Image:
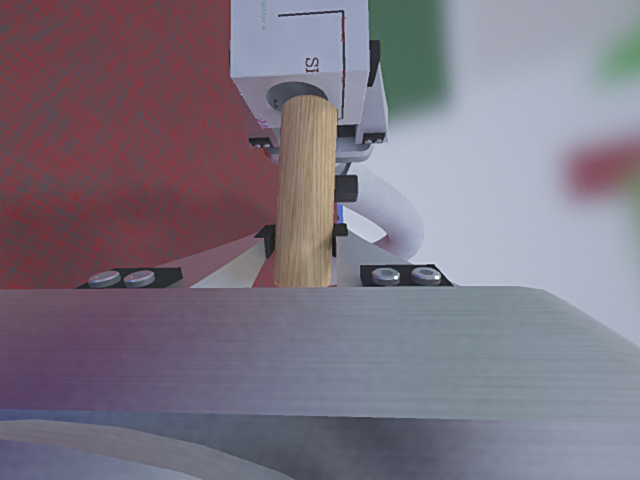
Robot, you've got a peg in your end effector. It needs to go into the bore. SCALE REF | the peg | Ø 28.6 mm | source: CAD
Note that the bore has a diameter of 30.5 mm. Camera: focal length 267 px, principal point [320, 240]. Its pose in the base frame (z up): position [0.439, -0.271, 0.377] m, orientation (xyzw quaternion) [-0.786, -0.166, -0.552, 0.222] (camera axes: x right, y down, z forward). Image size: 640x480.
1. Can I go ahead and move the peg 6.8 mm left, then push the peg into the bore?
Not yet. Tilt the peg's tail end 3 deg right, pivoting on its leading end. Then make that move, and slide it straight in.
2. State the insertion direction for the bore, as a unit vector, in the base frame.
[-0.47, 0.87, 0.14]
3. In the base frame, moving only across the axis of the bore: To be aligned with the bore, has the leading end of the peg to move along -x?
yes
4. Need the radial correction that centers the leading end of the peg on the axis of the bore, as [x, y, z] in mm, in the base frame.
[-2.9, -0.6, -6.2]
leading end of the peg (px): [309, 108]
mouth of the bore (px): [296, 102]
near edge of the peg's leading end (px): [310, 95]
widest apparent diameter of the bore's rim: 60 px
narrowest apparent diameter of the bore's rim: 34 px
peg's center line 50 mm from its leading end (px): [305, 204]
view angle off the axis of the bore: 60 deg
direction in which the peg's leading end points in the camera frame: [0.04, -1.00, 0.05]
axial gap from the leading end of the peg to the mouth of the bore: 3.3 mm
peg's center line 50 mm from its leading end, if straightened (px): [310, 204]
